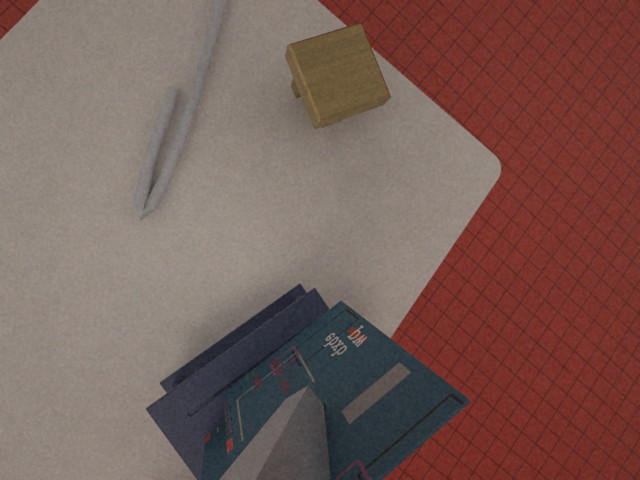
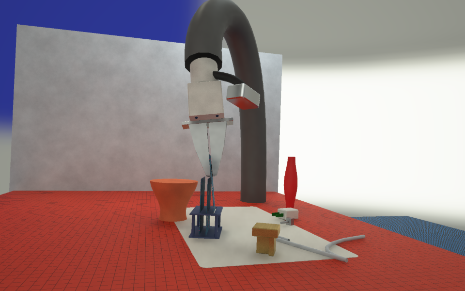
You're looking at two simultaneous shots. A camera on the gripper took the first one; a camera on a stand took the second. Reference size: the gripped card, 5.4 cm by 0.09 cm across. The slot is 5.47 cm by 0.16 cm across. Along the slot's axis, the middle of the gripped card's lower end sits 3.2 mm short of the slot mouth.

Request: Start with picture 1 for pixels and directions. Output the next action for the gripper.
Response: Tilt the gripped card's back end 8 degrees up in the image, pivoting on its tip. Twist it 3 degrees clockwise, as seen from its back end. Shift the gripped card 11 mm left and 8 mm down in the image. Then push it straight in.
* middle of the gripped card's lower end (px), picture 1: [284, 346]
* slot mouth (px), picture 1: [252, 368]
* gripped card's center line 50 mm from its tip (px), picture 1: [314, 407]
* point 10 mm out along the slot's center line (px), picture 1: [254, 375]
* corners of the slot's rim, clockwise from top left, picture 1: [189, 412], [309, 323], [312, 327], [191, 416]
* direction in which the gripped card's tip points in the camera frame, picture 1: [-0.24, -0.09, 0.97]
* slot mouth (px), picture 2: [214, 210]
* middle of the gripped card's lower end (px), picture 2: [214, 209]
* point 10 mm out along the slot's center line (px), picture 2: [215, 203]
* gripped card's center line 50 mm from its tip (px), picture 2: [211, 177]
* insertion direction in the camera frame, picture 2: [-0.04, 1.00, -0.02]
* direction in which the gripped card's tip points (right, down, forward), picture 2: [0.09, 0.99, -0.07]
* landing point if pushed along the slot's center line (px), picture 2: [214, 211]
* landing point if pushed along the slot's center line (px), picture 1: [283, 344]
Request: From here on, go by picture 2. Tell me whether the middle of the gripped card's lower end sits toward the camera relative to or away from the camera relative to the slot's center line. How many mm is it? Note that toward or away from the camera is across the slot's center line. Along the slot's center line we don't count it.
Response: toward, 14 mm
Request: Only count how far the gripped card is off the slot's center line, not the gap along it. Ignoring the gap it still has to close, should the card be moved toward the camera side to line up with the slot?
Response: No
